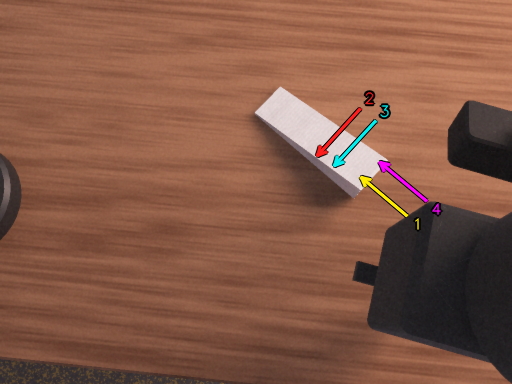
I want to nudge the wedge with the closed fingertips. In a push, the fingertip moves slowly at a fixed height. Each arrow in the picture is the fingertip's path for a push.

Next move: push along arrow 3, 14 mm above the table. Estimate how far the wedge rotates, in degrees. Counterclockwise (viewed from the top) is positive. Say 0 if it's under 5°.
-33
